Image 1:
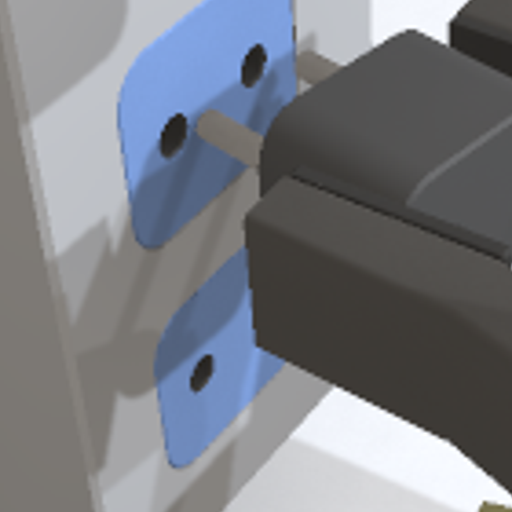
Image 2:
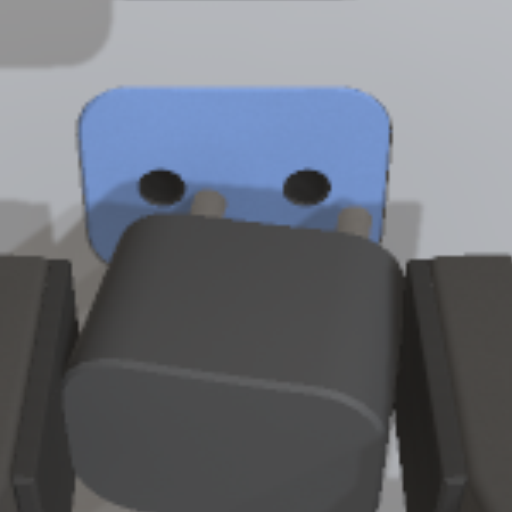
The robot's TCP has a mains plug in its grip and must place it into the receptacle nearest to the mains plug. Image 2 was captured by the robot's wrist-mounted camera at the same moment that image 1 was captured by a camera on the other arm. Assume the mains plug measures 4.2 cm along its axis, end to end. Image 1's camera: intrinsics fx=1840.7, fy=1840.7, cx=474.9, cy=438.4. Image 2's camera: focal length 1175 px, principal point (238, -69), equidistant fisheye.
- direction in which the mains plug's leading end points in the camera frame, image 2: [0.18, -0.44, 0.88]
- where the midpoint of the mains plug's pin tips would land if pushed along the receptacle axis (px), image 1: (241, 86)
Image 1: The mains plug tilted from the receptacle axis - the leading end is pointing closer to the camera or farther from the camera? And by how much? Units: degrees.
farther, 8°
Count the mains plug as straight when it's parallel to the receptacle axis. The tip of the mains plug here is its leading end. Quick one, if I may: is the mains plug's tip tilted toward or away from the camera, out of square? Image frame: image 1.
Away
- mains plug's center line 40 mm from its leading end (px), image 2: (223, 444)
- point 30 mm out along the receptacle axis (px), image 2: (233, 356)
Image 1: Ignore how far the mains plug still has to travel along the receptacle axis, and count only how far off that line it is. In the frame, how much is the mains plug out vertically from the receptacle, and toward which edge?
3.1 mm, toward the top edge
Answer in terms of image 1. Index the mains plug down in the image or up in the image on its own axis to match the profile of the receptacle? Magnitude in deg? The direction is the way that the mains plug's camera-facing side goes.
0°
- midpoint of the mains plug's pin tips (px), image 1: (254, 91)
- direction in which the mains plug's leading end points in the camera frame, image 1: [-0.76, -0.48, 0.44]
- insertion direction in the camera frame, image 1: [-0.87, -0.37, 0.33]
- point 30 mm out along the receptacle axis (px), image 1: (399, 170)
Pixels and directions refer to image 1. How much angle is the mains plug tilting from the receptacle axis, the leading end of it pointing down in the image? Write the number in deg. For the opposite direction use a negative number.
-7
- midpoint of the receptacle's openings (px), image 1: (214, 100)
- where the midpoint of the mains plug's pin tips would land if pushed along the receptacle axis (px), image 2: (282, 197)
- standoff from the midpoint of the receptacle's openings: 2.2 mm
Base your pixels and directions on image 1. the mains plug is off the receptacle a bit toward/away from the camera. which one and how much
away, 5.7 mm
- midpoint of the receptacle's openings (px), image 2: (234, 188)
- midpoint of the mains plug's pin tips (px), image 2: (282, 208)
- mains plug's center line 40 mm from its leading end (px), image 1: (470, 212)
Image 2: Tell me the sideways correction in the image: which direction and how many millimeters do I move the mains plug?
Left, 6.3 mm
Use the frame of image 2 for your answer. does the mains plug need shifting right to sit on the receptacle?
no
